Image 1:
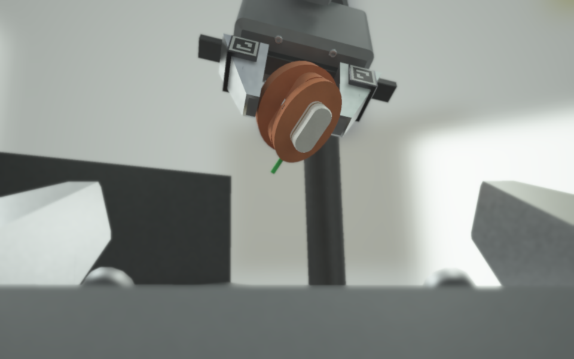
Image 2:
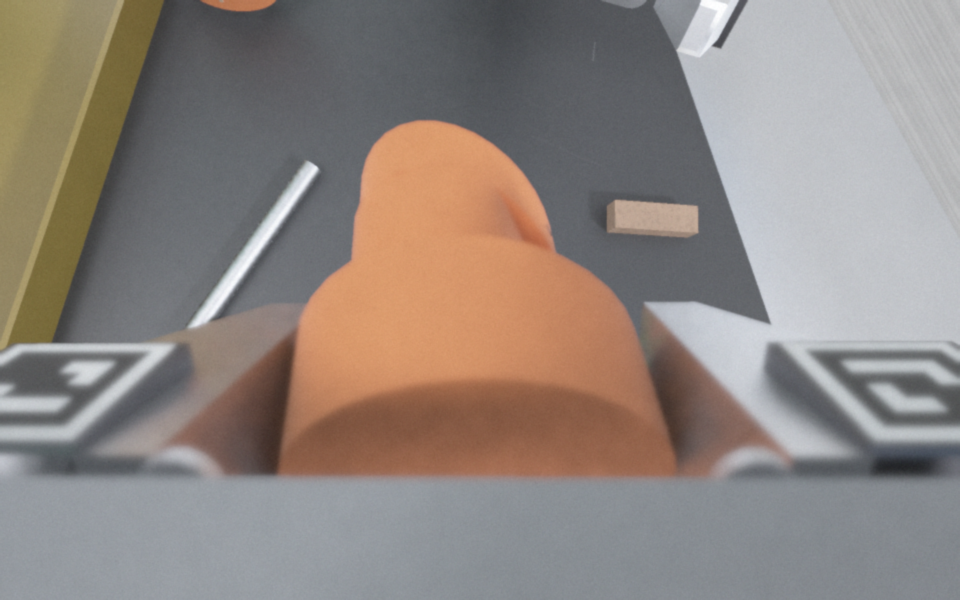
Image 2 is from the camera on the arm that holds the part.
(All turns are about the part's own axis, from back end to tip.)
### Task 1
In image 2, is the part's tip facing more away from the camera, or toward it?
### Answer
away
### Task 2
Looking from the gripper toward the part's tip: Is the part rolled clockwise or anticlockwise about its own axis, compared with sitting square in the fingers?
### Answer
anticlockwise
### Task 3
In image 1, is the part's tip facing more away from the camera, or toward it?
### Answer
toward
